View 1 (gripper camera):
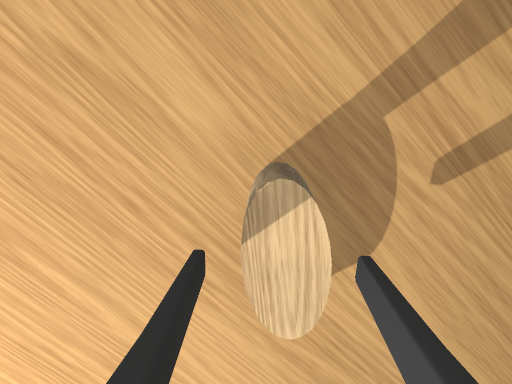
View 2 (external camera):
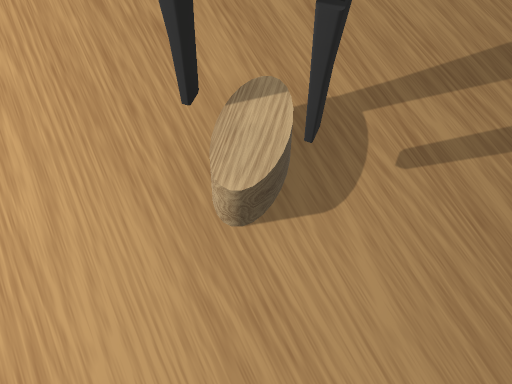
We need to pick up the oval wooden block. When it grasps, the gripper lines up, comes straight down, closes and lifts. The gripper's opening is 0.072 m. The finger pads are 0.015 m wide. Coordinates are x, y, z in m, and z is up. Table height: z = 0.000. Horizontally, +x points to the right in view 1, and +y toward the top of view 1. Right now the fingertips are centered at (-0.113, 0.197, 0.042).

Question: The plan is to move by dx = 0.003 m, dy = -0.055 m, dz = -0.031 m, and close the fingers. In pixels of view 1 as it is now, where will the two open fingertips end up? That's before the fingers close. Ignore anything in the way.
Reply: (223, 309) and (335, 314)

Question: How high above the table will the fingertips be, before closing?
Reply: 0.011 m

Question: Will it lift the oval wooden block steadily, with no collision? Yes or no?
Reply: No
